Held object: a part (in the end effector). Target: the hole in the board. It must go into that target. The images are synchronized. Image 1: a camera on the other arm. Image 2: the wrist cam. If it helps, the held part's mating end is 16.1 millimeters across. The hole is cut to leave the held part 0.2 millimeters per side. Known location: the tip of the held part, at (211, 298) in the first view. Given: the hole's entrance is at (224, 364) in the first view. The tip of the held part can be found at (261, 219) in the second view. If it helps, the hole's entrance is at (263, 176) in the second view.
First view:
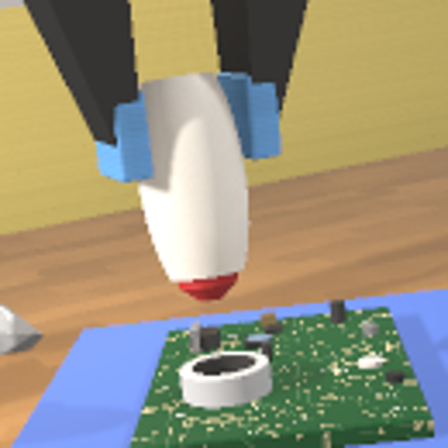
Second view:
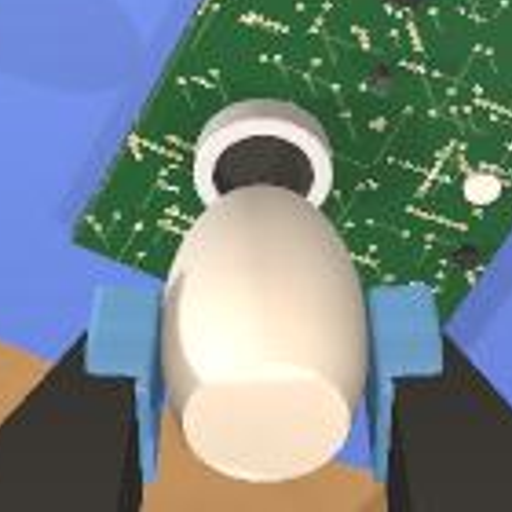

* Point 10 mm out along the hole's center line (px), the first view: (219, 329)
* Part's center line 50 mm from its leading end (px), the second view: (265, 389)
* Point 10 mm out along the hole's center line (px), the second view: (263, 205)

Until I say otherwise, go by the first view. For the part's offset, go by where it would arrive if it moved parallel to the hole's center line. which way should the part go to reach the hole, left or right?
right

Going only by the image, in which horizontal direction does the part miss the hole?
Leftward
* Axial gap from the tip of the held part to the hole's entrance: 18 mm

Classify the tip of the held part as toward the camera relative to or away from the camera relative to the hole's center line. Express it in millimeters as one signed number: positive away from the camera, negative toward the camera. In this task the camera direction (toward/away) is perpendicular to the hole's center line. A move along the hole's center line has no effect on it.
+2

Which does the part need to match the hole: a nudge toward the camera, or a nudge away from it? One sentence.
It needs a nudge toward the camera.

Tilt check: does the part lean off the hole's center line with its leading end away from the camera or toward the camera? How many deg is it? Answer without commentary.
Toward, 5°

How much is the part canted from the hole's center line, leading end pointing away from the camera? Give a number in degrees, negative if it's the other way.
-5
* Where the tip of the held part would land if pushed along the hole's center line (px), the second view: (261, 165)
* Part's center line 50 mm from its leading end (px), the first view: (181, 109)
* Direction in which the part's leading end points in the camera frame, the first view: [0.15, 0.97, 0.18]
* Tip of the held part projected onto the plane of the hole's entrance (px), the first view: (219, 362)

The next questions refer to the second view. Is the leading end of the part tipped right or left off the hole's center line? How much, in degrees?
Left, 1°
